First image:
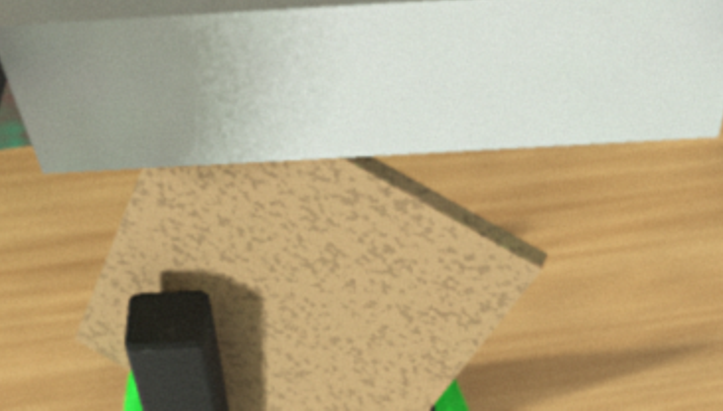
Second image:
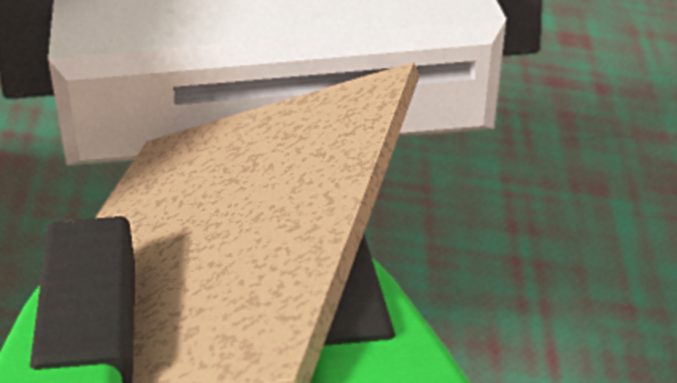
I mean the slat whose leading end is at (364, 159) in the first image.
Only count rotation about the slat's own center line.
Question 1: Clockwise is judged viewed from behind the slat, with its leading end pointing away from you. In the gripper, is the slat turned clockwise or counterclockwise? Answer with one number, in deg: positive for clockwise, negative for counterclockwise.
-24
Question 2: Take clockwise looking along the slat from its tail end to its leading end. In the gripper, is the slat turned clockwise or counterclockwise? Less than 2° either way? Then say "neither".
counterclockwise
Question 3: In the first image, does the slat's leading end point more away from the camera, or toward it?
toward
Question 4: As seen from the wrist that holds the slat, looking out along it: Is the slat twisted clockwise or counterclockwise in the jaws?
counterclockwise
